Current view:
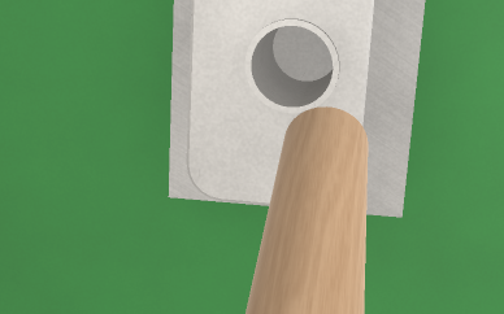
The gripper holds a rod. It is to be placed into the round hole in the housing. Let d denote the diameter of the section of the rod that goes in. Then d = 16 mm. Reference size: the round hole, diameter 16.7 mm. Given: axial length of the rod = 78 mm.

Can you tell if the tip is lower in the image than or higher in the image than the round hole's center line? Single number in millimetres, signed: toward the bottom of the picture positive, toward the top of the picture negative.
12.6

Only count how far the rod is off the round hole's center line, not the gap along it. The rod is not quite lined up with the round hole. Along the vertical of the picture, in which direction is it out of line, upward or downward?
Downward

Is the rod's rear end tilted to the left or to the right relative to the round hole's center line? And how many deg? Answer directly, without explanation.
Left, 1°

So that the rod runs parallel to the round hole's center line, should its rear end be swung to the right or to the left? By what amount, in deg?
Right, 1°

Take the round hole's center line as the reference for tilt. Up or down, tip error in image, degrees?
Up 16°

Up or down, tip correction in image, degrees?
Down 16°

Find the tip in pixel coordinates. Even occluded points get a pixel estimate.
[326, 141]

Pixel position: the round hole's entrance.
[292, 67]

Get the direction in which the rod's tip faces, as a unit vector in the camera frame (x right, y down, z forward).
[0.01, -0.51, 0.86]

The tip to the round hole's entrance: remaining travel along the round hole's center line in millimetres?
Unclear from nearly end-on: about 5 to 22 mm. A side view would help.

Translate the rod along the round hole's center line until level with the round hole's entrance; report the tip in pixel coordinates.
[329, 127]

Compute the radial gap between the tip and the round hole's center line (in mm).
14.7 mm
